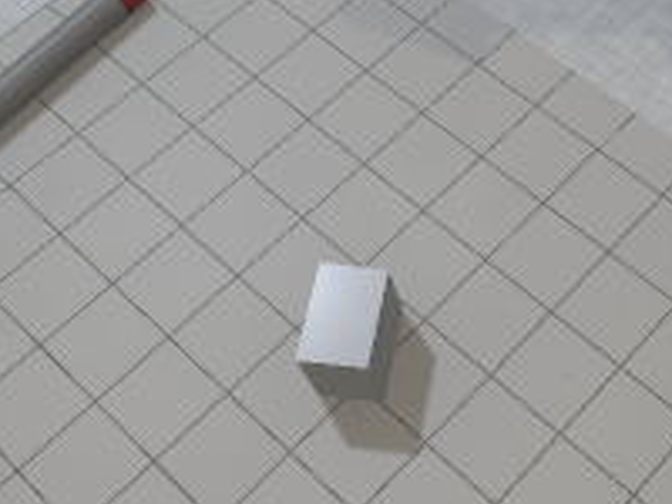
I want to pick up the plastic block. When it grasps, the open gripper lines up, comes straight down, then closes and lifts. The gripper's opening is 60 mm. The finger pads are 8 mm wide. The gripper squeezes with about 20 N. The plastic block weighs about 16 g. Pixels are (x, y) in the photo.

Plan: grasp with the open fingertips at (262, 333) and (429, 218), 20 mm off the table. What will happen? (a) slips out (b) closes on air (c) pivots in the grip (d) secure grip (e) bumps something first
a
